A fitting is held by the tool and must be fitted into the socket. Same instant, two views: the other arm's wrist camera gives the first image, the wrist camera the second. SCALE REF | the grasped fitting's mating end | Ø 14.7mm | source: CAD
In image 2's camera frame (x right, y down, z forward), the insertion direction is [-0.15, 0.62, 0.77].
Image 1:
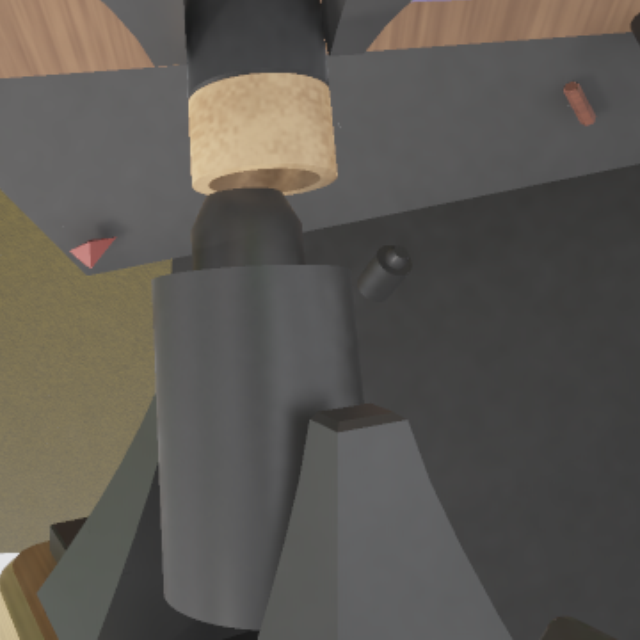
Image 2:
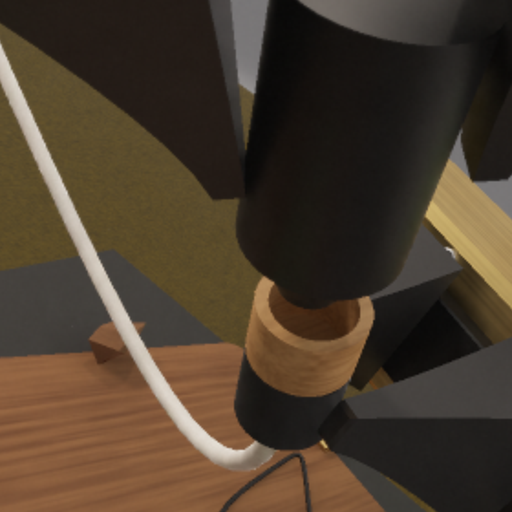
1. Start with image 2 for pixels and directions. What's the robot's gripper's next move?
Shift the fitting 1.9 mm right and 2.1 mm towards the camera. Then push it straight in.
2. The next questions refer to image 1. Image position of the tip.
(243, 196)
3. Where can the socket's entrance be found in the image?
(263, 182)
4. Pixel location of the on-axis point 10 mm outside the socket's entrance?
(268, 255)
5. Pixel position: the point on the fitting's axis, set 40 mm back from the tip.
(265, 513)
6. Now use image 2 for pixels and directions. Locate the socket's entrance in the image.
(314, 304)
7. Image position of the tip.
(307, 285)
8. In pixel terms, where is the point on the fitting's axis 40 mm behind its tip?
(372, 52)
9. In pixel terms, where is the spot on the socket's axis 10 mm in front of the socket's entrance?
(327, 260)
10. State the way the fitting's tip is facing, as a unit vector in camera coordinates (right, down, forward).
[-0.15, 0.61, 0.78]
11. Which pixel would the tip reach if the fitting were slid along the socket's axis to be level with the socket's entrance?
(305, 292)
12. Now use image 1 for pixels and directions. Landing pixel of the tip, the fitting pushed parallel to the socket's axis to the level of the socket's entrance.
(242, 183)
